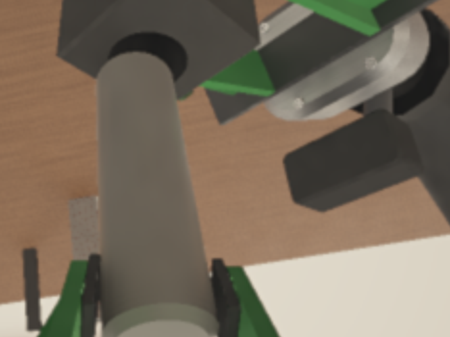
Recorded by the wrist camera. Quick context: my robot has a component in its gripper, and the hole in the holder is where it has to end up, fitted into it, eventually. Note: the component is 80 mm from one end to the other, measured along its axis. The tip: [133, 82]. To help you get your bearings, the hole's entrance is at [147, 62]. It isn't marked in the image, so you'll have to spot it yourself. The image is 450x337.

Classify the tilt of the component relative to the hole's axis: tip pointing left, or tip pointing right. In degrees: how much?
Left, 4.0°
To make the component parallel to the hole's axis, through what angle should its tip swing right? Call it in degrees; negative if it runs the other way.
+4.0
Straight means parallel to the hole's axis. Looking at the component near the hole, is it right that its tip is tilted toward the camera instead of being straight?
No
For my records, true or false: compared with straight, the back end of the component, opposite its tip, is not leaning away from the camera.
True
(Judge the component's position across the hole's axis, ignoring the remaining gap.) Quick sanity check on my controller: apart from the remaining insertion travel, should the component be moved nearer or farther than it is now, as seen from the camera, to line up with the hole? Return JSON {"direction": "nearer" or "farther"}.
{"direction": "nearer"}
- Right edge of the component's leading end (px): [165, 80]
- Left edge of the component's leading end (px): [102, 83]
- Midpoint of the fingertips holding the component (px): [155, 277]
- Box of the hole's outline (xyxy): [107, 31, 187, 89]
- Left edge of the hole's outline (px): [107, 62]
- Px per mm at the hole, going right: 3.6
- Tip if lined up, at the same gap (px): [147, 73]
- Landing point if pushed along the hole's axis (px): [134, 70]
